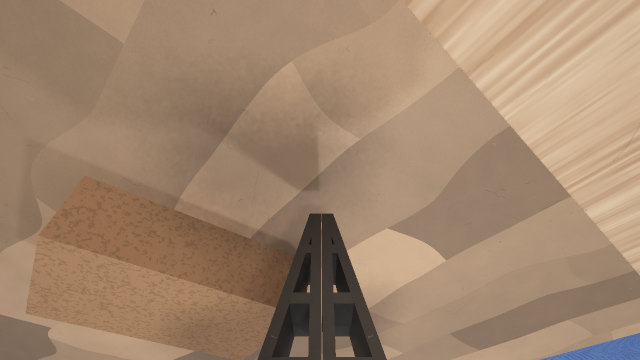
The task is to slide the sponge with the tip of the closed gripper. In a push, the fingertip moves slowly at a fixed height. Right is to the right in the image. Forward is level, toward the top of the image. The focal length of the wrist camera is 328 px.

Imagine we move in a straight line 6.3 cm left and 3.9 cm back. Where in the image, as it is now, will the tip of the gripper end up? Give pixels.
[185, 282]

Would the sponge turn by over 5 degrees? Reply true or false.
false

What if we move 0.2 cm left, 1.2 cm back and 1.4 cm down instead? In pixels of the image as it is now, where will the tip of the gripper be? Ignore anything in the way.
[315, 221]

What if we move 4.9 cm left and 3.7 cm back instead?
[212, 279]
